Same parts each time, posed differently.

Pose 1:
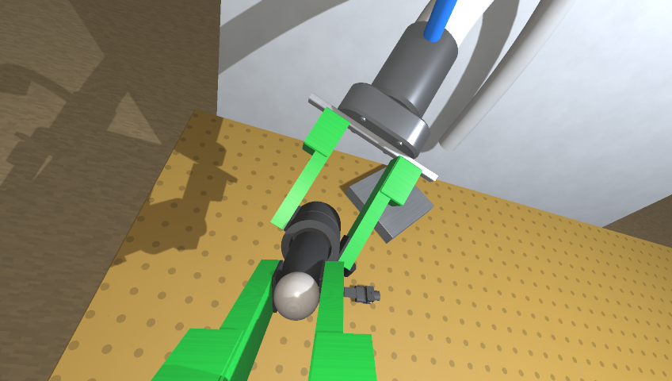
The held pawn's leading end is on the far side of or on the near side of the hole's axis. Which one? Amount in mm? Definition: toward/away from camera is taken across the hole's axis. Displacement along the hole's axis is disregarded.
0.0 mm
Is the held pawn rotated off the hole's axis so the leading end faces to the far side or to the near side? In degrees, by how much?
0°
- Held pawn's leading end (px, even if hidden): [310, 248]
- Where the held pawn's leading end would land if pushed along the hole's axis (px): [310, 248]

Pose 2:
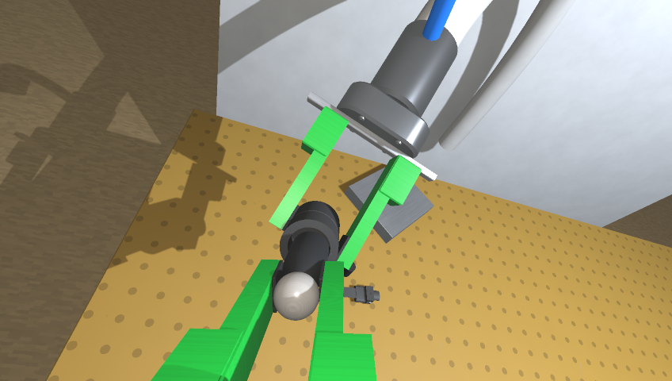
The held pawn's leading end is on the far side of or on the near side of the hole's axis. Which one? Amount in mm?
Far side, 0.4 mm
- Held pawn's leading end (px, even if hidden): [310, 248]
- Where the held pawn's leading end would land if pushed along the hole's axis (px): [310, 248]
